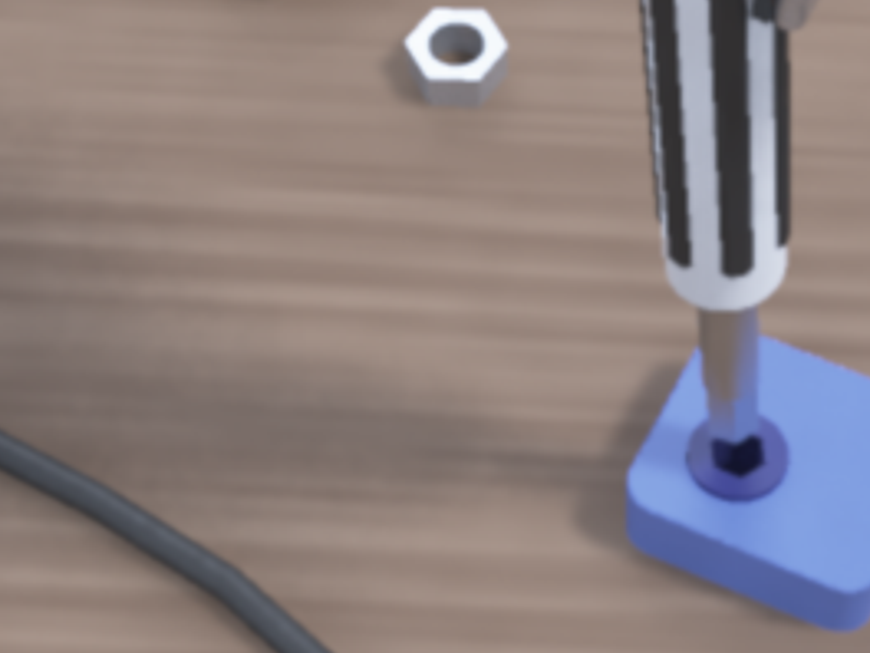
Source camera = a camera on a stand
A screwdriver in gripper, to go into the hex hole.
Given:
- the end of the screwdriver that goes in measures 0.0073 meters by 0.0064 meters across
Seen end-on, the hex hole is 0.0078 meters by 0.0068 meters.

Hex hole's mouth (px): (737, 452)
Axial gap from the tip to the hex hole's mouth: 7 mm
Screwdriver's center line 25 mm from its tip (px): (727, 305)
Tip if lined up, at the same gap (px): (741, 422)
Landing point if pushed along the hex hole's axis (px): (729, 451)
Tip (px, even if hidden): (732, 421)
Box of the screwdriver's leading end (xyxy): [710, 402, 755, 441]

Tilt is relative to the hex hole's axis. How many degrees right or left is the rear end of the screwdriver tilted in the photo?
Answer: 5° left.

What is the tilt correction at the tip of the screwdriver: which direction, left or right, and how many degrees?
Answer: Left, 5°

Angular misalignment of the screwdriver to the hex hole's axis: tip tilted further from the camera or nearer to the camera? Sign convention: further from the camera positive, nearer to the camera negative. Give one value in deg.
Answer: -1
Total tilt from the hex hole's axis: 5°
